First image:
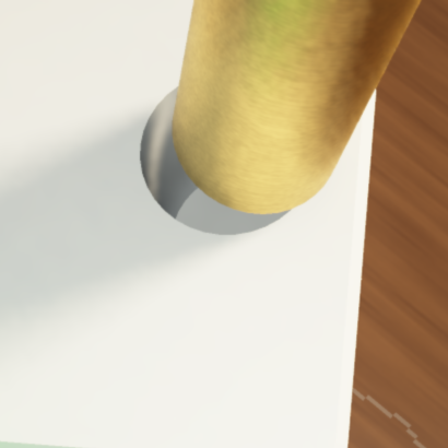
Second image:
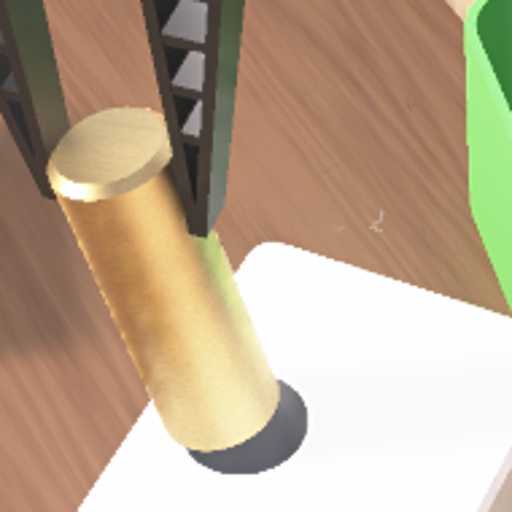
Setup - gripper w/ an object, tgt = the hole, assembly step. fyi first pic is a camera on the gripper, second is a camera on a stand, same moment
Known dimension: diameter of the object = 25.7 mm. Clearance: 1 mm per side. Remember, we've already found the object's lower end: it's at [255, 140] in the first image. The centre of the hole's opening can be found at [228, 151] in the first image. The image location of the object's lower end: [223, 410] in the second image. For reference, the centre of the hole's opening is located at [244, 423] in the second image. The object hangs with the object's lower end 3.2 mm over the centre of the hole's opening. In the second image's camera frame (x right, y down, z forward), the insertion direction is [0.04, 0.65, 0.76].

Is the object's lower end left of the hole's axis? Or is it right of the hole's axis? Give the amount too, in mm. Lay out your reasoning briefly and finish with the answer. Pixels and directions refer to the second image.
Lower end at [223, 410], hole at [244, 423]
Gap along the axis ≈ 3.2 mm
Pushed straight in, it lands at [224, 419]
Its miss has a component of 18.4 px left
Scale that way ≈ 4.72 px/mm
Offset = 18.4 / 4.72 = 3.9 mm
Answer: Left, 3.9 mm
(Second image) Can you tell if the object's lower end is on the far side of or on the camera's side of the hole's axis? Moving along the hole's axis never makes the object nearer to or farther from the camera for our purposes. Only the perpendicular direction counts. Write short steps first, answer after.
The second image: lower end at [223, 410], hole at [244, 423]
The first image: lower end at [255, 140], hole at [228, 151]
Let g be the gap along the axis, d the offset away from the second image's camera, and s the offset to the right in the second image
s ≈ -3.9 mm
In the second image it looks 3.4 mm out along the axis: 0.62 g + 0.79 d = 3.4
In the first image it looks 1.0 mm out along the axis: 0.43 g - 0.85 d - 0.29 s = 1.0
Solving: g = 3.2 mm, d = 1.8 mm
Answer: Far side
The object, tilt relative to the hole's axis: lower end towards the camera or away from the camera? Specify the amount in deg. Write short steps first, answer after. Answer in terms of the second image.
Lower end at [223, 410]
50 mm back along its center line: [151, 244]
If it were straight, that would be at [198, 253]
The difference has a component of 19.9 px away from the camera
At about 3.76 px/mm, that's 19.9 / 3.76 = 5.3 mm
Its top leans asin(5.3 / 50) = 6° that way, so its lower end points towards the camera
Answer: Towards, 6°
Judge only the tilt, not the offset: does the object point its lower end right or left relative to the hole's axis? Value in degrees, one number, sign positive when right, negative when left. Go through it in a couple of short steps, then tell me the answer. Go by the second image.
Lower end at [223, 410]
50 mm back along its center line: [151, 244]
If it were straight, that would be at [198, 253]
The difference has a component of 45.0 px left
At about 5.11 px/mm, that's 45.0 / 5.11 = 8.8 mm
Its top leans asin(8.8 / 50) = 10° that way, so its lower end points right
Answer: 10
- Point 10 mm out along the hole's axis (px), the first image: [223, 121]
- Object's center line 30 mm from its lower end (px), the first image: [288, 39]
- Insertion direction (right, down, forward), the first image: [0.00, 0.22, 0.98]
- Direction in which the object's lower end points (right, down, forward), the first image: [-0.21, 0.21, 0.96]
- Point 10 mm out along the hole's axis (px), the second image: [239, 394]
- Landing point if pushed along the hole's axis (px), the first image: [256, 149]
